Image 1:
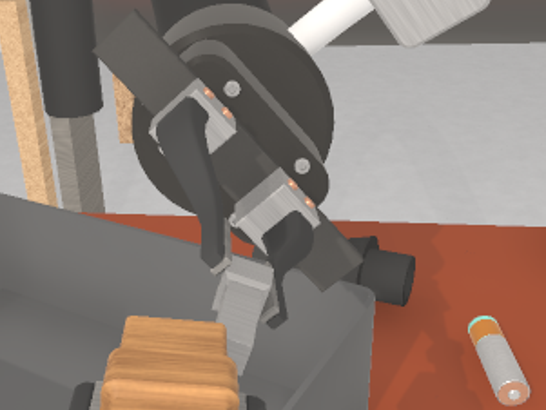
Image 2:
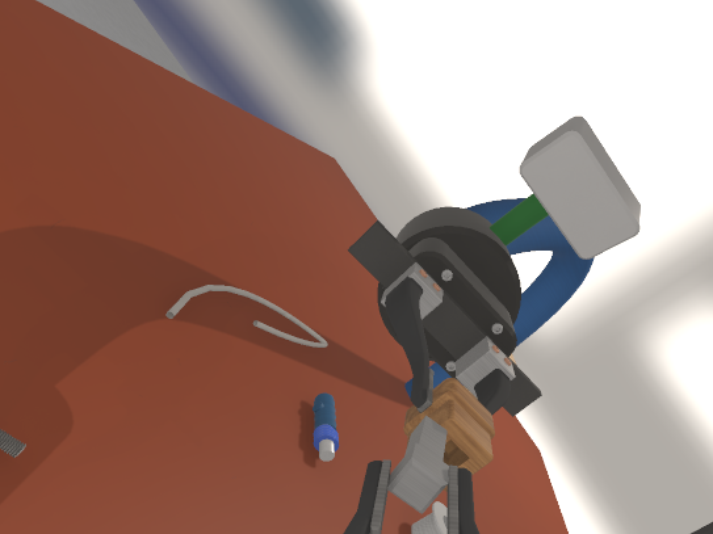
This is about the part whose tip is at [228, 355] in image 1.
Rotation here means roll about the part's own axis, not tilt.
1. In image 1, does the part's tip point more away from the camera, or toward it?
Toward
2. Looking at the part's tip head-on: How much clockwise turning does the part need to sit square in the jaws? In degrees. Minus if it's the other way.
32
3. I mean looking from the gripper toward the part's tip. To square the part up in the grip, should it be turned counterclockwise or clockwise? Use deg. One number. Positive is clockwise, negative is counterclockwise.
-32
